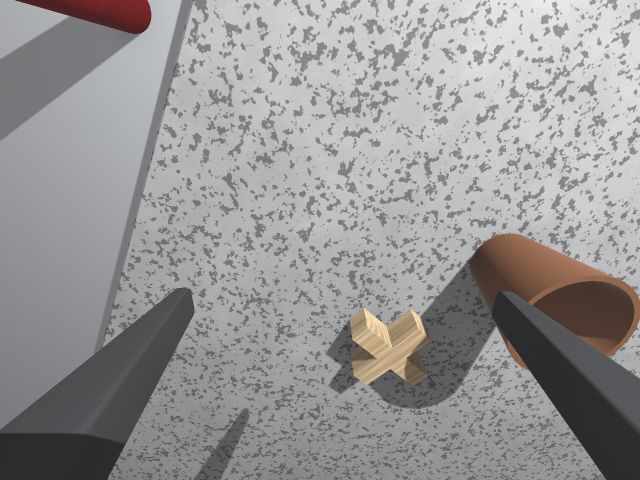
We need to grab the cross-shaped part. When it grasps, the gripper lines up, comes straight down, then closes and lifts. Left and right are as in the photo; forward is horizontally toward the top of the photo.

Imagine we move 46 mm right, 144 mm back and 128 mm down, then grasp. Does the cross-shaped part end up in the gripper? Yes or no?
Yes
